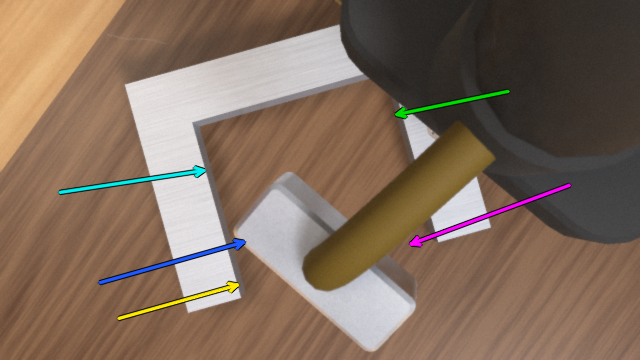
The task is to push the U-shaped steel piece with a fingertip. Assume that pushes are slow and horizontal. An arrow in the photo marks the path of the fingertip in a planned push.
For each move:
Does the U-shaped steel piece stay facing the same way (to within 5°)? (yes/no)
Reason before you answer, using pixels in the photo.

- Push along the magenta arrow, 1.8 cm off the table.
Center of mass: [300, 131]
Path: [569, 185] to [411, 243]
Looking along the push, its line passes 7.3 cm left of the center of mass.
Pushing on the left turns it clockwise.
Answer: no
